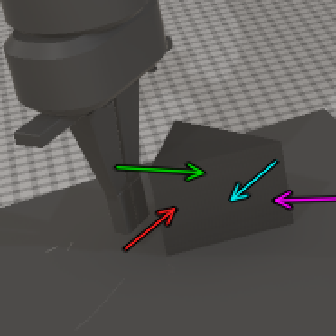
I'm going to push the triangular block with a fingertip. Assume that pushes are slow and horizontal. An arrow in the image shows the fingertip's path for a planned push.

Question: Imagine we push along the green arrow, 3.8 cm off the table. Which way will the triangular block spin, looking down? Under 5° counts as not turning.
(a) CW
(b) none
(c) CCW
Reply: c
